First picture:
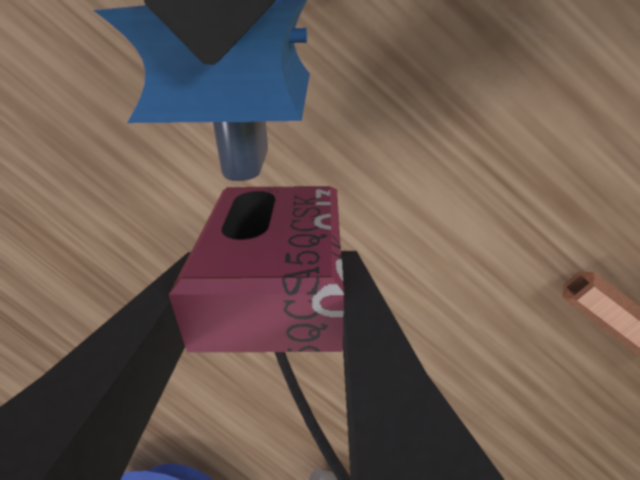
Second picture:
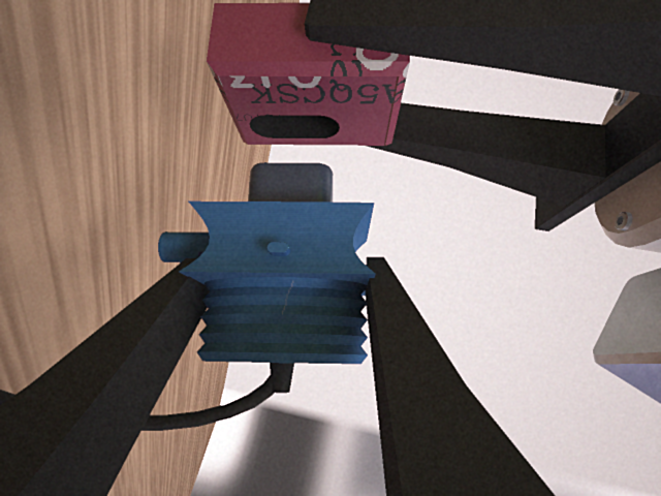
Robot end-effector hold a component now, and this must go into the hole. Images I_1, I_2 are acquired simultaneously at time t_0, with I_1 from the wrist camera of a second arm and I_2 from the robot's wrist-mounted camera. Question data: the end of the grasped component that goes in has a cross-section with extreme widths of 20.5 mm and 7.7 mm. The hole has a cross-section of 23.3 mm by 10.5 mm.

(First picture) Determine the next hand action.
It's lined up and straight, so guide it straight in.
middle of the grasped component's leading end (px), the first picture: [247, 162]
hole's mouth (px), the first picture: [250, 212]
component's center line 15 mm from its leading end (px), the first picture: [237, 88]
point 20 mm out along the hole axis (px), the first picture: [238, 127]
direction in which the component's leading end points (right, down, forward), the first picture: [0.01, 0.83, 0.56]
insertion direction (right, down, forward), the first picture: [0.01, 0.83, 0.55]
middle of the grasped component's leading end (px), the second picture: [291, 169]
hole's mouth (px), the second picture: [294, 127]
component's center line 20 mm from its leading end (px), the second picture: [288, 247]
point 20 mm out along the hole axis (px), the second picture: [290, 199]
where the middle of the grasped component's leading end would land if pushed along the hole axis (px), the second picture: [294, 125]
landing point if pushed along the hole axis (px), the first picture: [253, 212]

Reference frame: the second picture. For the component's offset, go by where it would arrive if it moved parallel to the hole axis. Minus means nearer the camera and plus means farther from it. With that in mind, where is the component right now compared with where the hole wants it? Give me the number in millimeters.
-0.8 mm

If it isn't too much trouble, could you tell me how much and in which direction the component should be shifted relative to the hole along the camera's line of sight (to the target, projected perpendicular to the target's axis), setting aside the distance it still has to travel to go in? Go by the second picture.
0.8 mm away from the camera

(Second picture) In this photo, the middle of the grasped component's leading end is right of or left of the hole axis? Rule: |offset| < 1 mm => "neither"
neither
